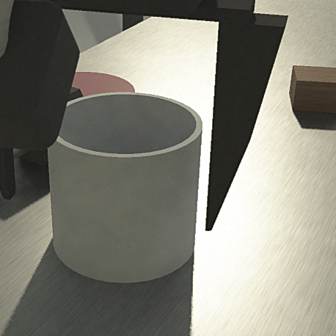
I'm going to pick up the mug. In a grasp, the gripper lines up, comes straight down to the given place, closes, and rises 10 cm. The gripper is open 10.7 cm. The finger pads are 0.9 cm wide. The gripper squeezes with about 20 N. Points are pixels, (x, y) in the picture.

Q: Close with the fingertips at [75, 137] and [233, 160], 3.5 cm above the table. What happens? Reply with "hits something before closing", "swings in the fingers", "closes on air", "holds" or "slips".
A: holds
